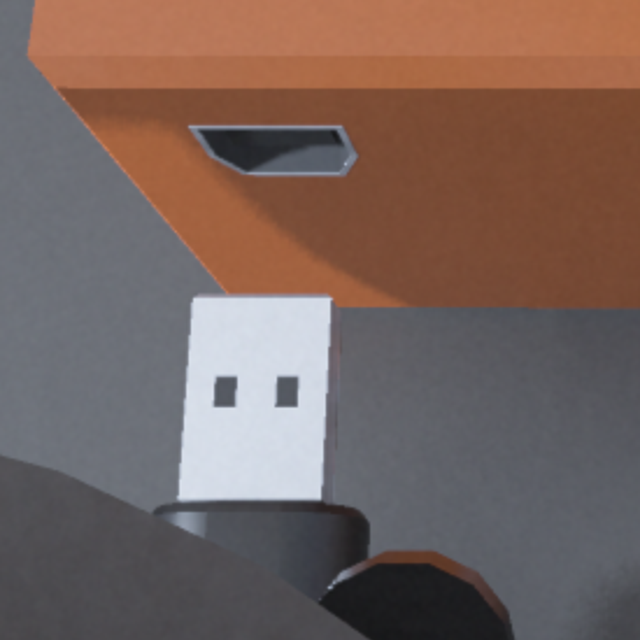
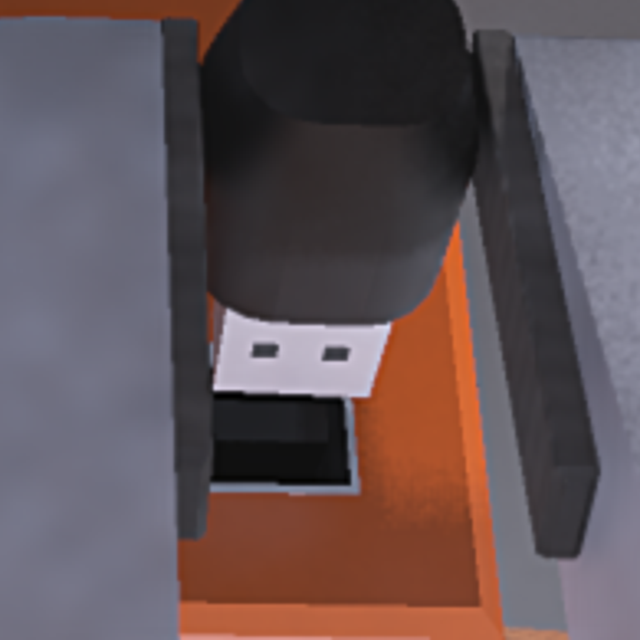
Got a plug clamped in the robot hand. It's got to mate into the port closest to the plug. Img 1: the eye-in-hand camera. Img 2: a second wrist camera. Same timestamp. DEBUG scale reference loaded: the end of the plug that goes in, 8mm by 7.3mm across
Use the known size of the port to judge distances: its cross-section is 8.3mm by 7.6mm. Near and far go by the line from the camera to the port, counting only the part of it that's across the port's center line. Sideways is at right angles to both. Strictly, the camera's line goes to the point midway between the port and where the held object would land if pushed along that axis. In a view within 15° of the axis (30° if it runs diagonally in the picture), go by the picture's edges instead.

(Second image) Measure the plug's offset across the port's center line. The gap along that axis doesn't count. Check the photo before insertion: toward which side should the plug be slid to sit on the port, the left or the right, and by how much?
The right, 0.7 mm
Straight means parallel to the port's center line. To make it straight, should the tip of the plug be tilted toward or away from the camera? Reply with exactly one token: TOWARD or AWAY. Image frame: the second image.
AWAY
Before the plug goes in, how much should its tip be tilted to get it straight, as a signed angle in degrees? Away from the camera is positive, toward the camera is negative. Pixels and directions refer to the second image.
+3°
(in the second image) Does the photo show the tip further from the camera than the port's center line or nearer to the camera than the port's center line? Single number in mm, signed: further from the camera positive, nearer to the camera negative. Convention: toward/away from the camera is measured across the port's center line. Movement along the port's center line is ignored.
1.7
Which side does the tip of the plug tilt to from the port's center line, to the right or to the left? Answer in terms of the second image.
right
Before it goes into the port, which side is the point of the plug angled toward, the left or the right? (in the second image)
It's angled toward the right.
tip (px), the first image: (273, 307)
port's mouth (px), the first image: (280, 151)
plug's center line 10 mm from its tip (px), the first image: (263, 476)
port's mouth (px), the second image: (272, 416)
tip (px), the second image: (288, 328)
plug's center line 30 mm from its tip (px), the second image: (352, 43)
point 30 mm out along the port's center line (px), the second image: (341, 211)
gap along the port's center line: 9.3 mm
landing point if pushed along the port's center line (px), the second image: (270, 384)
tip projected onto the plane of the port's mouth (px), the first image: (286, 161)
